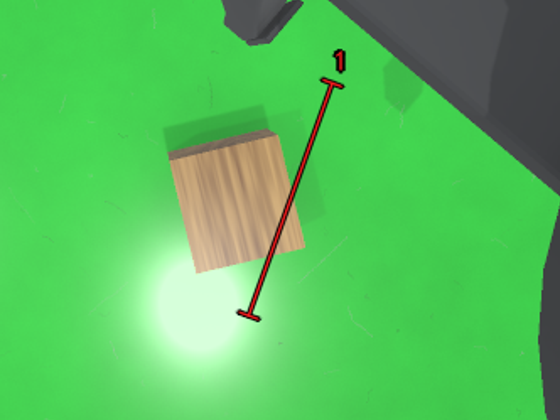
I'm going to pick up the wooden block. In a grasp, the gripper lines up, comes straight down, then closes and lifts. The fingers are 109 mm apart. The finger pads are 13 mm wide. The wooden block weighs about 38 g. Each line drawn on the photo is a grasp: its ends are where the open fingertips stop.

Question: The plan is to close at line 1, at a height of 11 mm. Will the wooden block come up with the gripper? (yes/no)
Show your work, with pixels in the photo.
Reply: Open fingertips: (248, 315) and (332, 83)
Way in: clear.
The fingers overlap it by 17 mm from their tips.
They meet a corner or a slope.
That's too steep for friction to hold.
Answer: no
